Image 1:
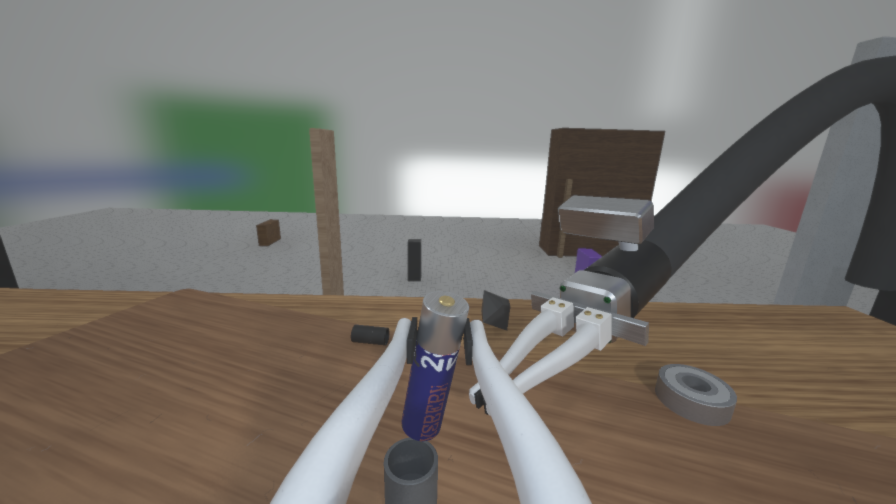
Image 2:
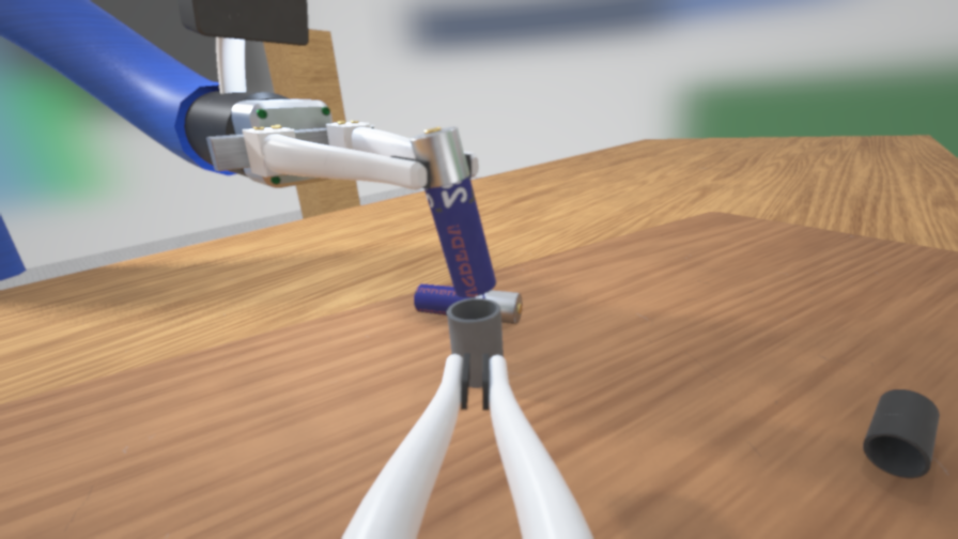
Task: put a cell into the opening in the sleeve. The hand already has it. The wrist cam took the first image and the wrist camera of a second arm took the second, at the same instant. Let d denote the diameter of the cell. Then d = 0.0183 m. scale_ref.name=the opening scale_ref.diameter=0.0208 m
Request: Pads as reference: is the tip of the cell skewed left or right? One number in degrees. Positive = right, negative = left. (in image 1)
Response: -9
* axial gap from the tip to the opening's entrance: 13.5 mm
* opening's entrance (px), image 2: (473, 309)
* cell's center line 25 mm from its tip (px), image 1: (429, 381)
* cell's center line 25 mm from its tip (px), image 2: (461, 233)
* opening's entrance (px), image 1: (411, 458)
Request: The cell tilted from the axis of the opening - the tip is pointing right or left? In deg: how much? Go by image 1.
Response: 8 degrees left
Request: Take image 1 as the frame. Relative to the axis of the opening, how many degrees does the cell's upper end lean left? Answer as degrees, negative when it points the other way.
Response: -8
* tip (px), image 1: (421, 423)
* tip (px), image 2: (475, 287)
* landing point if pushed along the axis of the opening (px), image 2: (478, 316)
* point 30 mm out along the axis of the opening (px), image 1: (411, 403)
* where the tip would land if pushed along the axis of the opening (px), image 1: (420, 447)
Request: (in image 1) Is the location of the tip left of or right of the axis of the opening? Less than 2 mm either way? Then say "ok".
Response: right
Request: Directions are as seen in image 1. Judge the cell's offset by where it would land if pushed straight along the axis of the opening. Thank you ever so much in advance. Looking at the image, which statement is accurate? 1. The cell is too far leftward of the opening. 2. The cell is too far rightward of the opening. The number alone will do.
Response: 2
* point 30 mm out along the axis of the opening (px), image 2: (468, 246)
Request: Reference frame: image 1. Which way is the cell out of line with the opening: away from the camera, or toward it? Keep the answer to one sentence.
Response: It is out of line away from the camera.
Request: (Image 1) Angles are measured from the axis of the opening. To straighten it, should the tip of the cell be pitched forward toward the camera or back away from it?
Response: The tip should be pitched forward toward the camera.
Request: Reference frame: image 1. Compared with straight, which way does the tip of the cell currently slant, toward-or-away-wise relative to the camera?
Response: Away from the camera
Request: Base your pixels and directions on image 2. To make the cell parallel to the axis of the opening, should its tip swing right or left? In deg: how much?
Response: 10 degrees left
